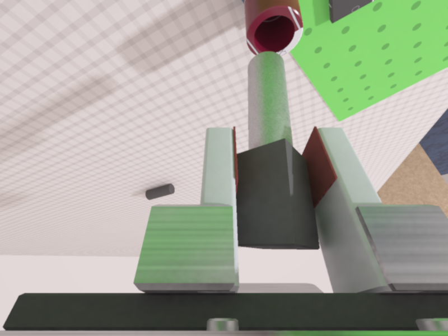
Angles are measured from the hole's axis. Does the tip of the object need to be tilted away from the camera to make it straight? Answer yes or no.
no
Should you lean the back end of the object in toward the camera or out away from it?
away
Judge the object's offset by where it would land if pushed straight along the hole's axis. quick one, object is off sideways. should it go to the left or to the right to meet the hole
to the right
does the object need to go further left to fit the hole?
no
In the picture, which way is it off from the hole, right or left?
left
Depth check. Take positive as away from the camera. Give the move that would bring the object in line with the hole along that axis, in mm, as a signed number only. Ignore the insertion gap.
-3.5
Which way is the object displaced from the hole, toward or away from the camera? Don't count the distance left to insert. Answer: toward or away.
away
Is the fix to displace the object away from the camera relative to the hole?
No
